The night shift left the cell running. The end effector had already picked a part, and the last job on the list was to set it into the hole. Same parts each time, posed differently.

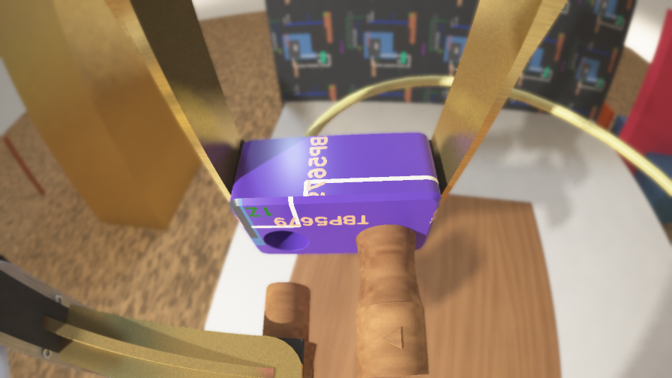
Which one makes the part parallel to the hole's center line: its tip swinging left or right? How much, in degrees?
0°
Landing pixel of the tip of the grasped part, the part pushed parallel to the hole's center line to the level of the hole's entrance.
[291, 248]

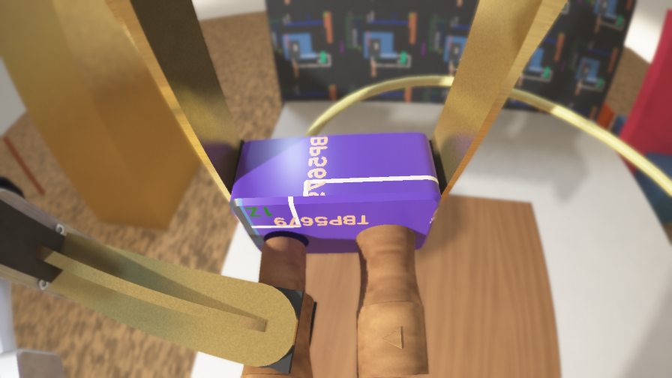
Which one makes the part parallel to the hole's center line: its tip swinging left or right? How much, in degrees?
right, 1°
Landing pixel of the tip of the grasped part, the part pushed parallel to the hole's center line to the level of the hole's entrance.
[285, 239]

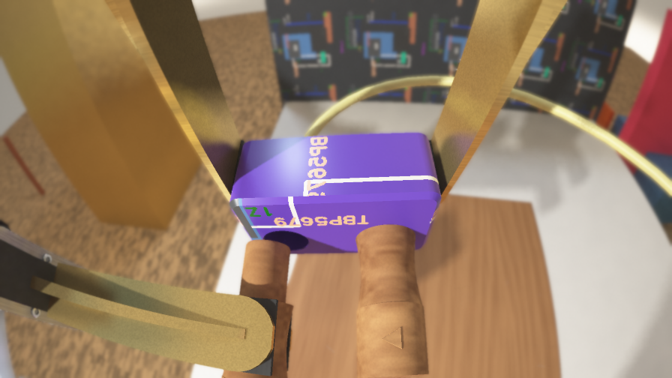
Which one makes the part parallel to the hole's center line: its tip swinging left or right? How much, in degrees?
left, 1°
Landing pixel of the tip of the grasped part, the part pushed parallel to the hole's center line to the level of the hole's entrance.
[269, 236]

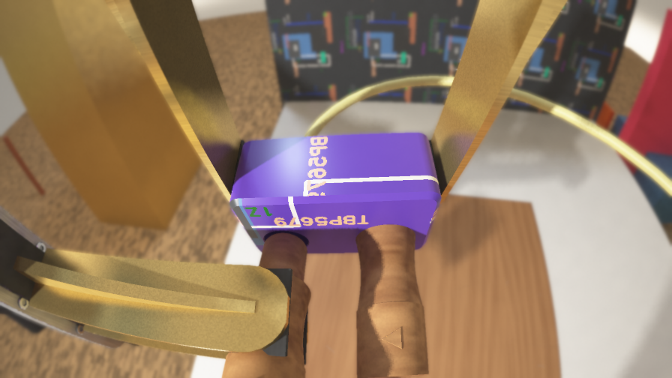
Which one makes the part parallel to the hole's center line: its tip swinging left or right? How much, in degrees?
left, 4°
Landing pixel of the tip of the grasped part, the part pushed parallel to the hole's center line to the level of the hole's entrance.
[286, 241]

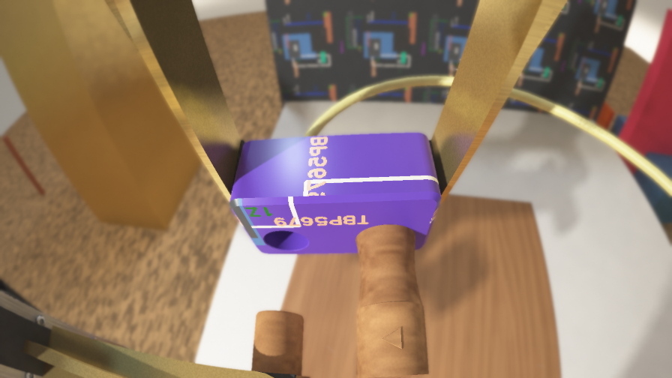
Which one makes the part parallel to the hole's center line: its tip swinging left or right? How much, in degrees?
0°
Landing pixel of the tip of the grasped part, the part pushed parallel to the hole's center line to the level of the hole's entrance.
[286, 241]

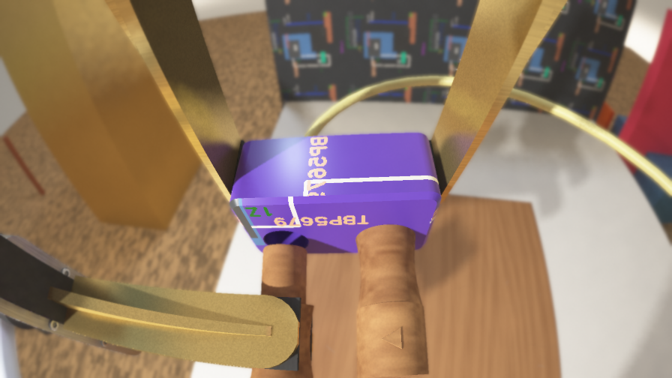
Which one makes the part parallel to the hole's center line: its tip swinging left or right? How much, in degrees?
right, 3°
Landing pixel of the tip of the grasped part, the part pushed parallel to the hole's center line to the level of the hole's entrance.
[285, 241]

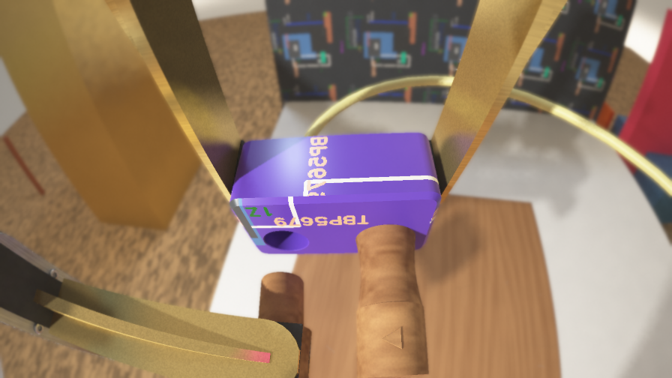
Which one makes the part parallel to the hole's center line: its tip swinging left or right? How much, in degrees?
right, 2°
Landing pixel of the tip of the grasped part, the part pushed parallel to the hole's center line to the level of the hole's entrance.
[285, 250]

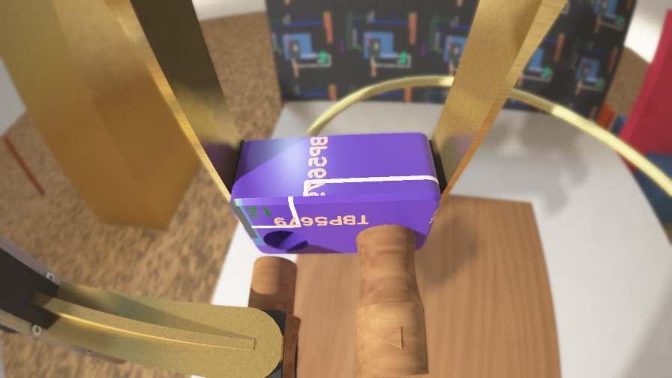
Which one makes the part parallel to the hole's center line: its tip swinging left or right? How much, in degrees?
left, 1°
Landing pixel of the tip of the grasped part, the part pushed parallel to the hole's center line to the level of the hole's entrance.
[277, 244]
